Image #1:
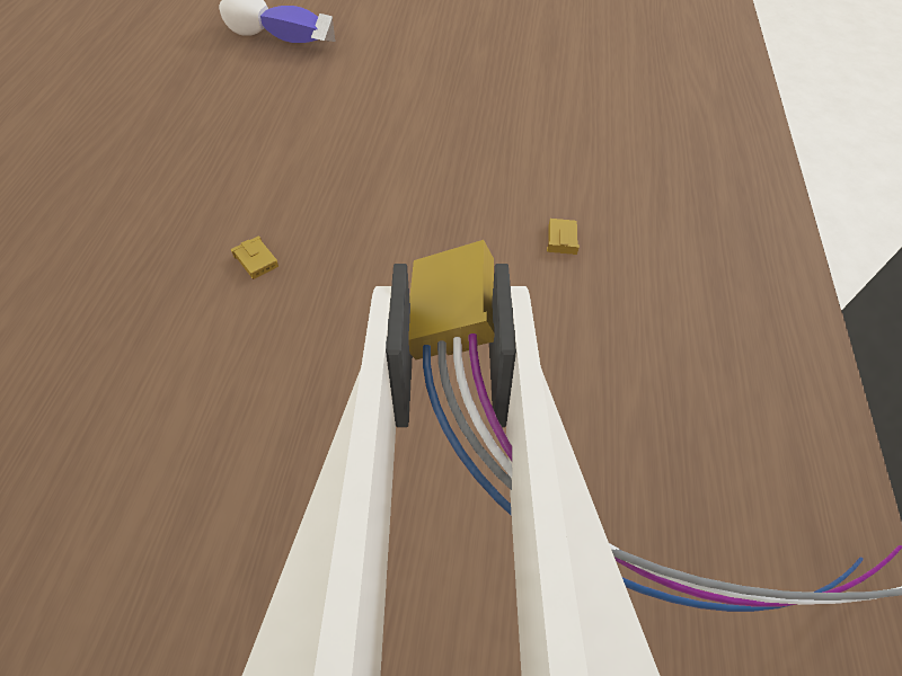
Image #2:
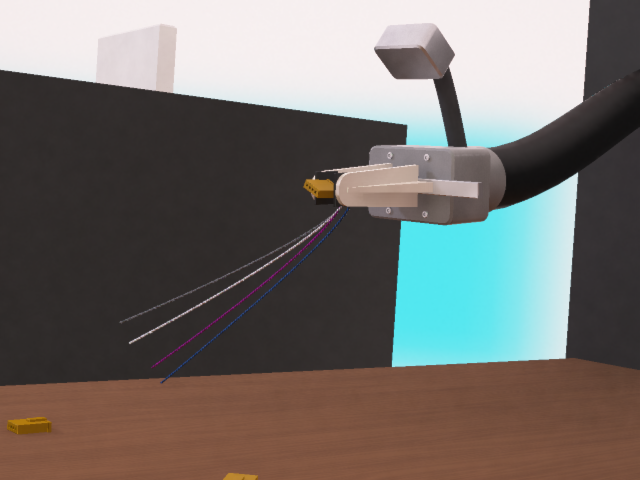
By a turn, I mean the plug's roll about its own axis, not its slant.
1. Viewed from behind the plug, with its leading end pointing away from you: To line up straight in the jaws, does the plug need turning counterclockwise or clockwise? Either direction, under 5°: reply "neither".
clockwise

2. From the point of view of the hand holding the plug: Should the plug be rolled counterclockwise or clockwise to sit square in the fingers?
clockwise

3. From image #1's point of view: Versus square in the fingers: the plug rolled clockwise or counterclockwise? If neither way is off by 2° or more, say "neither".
counterclockwise
